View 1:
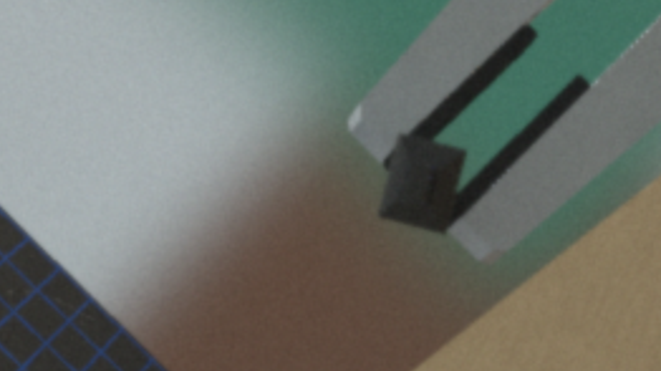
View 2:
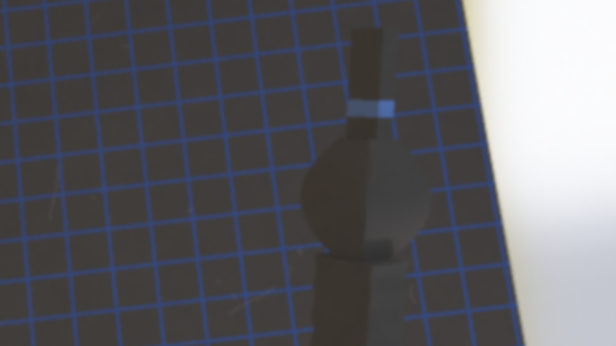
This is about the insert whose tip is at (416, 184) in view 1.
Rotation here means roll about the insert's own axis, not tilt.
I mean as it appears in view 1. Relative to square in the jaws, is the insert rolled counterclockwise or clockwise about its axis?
Counterclockwise
